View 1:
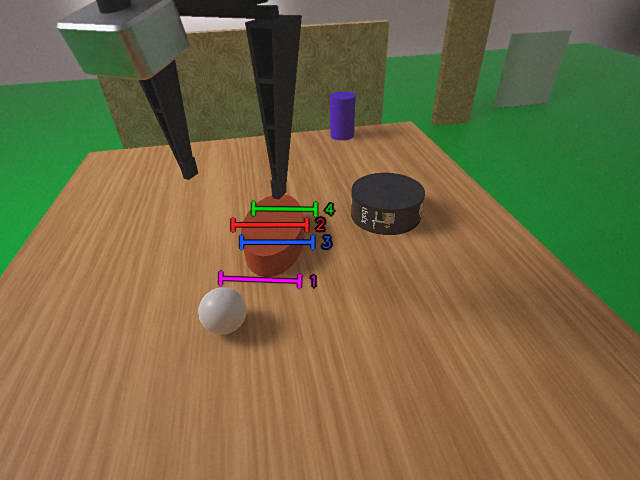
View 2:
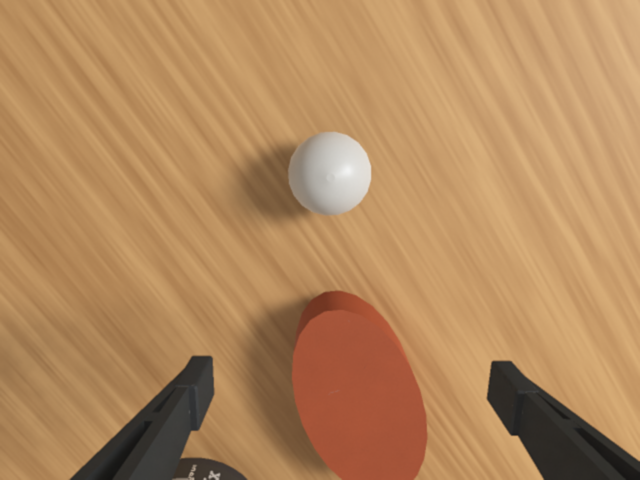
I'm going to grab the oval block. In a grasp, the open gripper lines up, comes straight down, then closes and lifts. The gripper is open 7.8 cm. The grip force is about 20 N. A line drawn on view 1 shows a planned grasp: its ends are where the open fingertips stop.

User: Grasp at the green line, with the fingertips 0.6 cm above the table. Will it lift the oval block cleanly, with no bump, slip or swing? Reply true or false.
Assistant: false
